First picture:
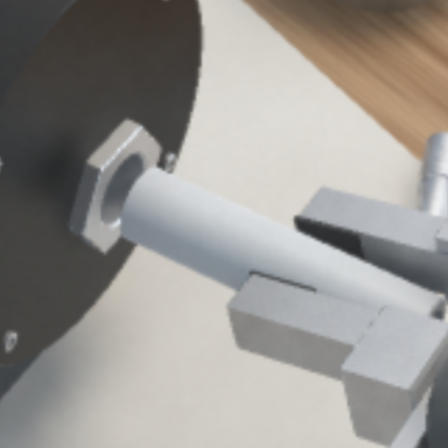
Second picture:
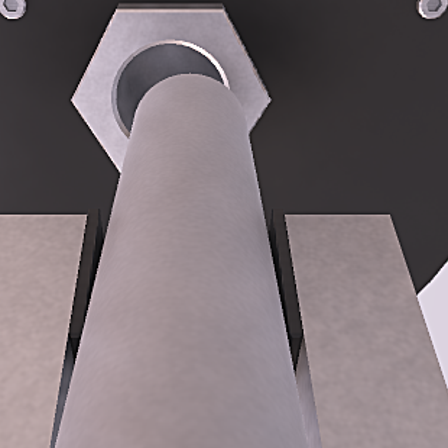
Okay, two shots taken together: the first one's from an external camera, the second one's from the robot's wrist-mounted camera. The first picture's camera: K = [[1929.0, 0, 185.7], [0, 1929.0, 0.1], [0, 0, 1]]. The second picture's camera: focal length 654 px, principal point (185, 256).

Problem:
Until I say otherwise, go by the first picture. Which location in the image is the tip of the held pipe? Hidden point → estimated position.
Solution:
(140, 202)

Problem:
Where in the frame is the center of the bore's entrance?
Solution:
(123, 190)

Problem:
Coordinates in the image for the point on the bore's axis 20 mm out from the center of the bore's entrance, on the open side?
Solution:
(187, 220)

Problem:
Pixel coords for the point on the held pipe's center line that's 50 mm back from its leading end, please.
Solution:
(306, 280)

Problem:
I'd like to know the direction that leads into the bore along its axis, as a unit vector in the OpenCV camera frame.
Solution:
[-0.84, -0.35, 0.41]

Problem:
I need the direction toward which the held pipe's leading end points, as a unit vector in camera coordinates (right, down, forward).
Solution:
[-0.85, -0.35, 0.39]

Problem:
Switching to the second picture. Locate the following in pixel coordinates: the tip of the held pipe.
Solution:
(189, 130)

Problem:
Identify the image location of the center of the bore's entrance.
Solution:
(170, 101)

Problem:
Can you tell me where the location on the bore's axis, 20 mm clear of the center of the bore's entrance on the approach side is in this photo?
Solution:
(168, 140)

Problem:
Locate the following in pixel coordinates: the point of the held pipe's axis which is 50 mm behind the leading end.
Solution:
(186, 284)

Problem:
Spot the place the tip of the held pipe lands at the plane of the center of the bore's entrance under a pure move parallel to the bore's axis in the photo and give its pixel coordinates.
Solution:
(189, 115)

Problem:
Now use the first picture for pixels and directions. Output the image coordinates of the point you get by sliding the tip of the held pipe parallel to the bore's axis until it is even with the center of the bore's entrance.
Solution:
(116, 191)

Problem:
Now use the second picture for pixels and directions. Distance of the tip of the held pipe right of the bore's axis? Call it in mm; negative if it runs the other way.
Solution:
4

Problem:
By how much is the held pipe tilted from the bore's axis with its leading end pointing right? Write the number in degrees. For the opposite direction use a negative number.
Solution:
1

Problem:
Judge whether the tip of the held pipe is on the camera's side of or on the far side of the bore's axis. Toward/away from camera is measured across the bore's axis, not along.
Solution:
Far side

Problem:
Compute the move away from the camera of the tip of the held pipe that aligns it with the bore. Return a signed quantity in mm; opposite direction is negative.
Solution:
-3

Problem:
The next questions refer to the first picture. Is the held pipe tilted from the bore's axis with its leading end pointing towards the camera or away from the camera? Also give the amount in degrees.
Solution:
Towards, 1 degree

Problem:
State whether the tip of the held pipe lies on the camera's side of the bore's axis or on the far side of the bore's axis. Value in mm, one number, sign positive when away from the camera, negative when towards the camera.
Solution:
-4

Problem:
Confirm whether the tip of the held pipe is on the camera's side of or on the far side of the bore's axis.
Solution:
Camera's side
